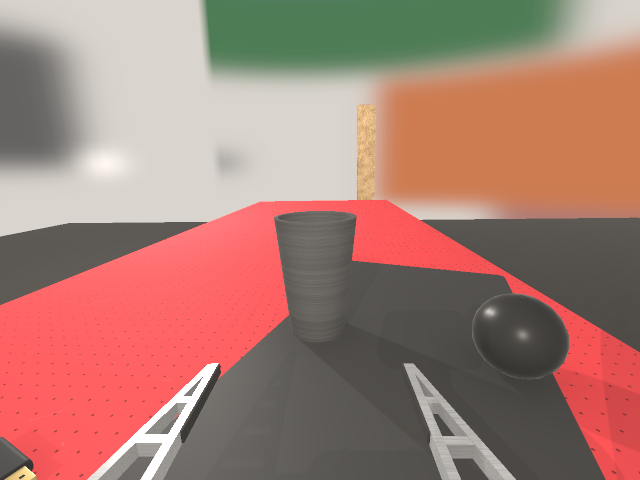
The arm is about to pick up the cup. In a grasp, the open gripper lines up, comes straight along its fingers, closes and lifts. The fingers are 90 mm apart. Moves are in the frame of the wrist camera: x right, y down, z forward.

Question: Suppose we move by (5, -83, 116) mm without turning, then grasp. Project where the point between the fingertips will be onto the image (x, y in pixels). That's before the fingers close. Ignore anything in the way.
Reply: (320, 217)

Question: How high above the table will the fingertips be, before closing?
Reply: 108 mm

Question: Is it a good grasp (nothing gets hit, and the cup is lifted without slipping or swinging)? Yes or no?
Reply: Yes
